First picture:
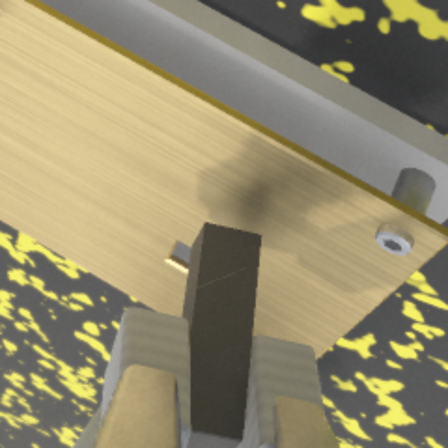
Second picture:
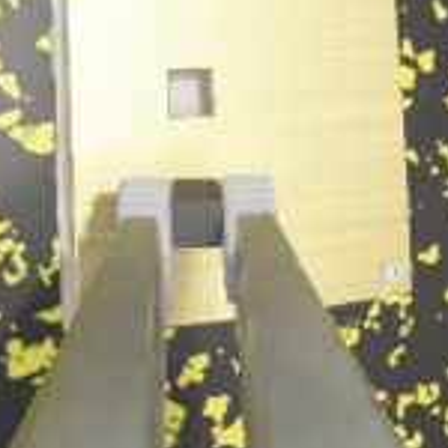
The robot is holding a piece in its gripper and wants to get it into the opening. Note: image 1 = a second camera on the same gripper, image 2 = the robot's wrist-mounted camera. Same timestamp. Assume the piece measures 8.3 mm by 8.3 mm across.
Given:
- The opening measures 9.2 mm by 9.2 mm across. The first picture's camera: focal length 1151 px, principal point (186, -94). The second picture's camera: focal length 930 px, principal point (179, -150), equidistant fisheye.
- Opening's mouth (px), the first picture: (198, 266)
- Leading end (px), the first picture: (226, 239)
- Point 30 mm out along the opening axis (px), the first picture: (108, 445)
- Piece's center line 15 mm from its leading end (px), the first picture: (214, 343)
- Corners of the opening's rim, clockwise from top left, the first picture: (178, 241), (230, 271), (217, 290), (167, 261)
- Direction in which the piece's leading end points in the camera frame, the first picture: [0.13, -0.74, 0.66]
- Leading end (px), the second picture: (196, 198)
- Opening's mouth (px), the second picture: (191, 93)
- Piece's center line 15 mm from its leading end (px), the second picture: (196, 211)
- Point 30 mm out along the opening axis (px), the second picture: (246, 86)
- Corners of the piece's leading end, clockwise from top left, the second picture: (174, 178), (217, 176), (218, 218), (175, 219)
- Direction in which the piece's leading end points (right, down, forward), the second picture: [0.01, 0.22, 0.98]
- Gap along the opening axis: 3.0 mm
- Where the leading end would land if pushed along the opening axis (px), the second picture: (191, 197)
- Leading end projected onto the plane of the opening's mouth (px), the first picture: (234, 222)
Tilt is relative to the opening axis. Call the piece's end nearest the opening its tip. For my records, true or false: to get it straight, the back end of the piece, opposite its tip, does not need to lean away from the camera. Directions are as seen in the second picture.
False
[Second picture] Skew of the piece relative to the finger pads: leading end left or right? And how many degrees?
0°
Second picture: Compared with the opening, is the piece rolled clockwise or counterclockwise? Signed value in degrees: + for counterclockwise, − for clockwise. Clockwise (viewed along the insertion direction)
0
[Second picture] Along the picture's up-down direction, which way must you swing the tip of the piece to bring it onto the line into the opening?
Downward
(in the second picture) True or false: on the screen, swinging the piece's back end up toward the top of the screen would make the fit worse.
False
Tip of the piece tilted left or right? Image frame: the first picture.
Left
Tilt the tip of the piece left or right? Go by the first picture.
Right
